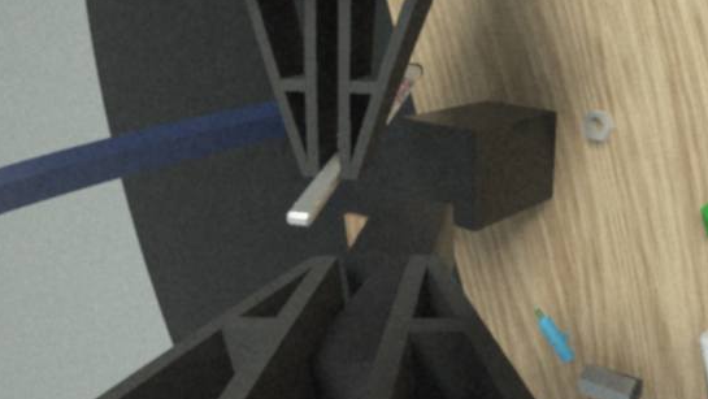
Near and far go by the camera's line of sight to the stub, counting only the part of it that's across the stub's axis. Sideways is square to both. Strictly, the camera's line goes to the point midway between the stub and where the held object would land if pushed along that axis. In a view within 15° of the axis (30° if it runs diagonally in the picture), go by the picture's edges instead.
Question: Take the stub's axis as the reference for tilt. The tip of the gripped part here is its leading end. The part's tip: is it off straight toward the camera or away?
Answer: Away, by 2°.
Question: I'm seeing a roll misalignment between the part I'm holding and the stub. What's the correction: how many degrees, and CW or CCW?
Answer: 8° CW
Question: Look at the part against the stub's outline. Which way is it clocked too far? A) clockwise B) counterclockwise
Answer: B
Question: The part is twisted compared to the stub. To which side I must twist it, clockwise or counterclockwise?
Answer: Clockwise
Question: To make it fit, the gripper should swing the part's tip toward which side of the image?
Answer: Left
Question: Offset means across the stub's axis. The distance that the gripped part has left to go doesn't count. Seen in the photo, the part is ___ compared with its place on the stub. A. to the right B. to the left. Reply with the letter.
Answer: A
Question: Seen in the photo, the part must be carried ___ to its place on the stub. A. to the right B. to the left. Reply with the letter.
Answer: B
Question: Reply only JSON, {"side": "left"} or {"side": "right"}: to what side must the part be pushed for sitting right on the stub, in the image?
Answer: {"side": "left"}
